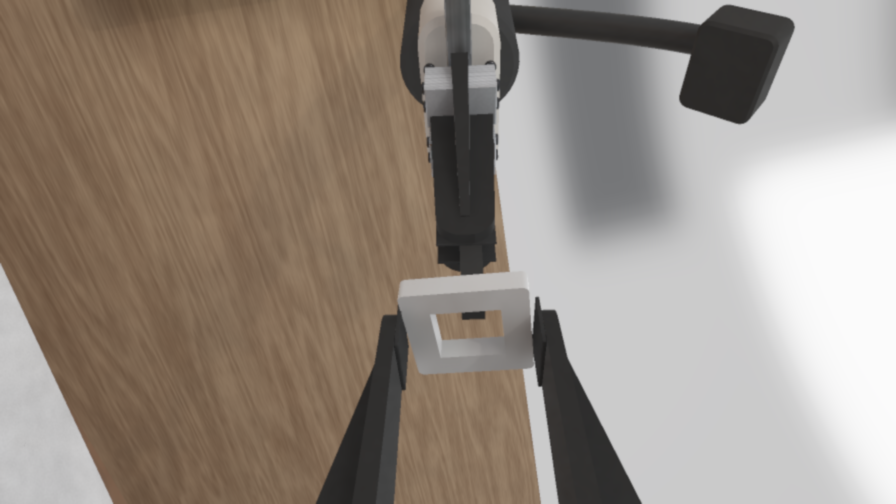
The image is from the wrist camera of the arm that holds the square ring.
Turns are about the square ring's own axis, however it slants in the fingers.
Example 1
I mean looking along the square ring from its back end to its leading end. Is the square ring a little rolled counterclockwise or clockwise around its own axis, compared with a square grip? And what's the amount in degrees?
5° counterclockwise
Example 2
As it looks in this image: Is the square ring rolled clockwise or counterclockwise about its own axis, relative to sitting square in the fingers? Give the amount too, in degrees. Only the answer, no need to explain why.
5° counterclockwise
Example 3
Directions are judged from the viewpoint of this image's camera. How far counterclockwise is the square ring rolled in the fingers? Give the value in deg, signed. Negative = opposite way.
5
